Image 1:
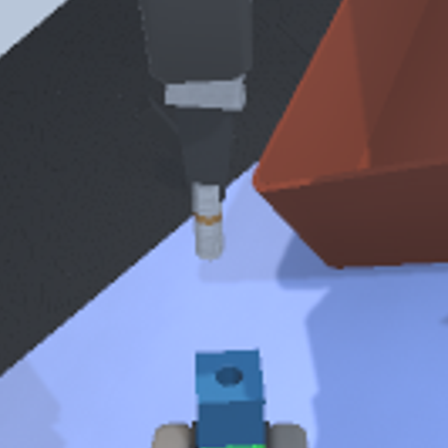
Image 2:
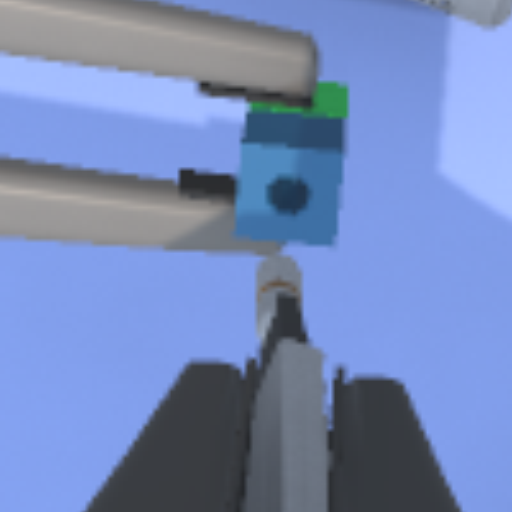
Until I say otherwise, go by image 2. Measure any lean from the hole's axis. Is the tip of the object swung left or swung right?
It's swung left.
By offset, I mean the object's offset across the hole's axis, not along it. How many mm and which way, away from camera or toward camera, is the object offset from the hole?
3.1 mm toward the camera.
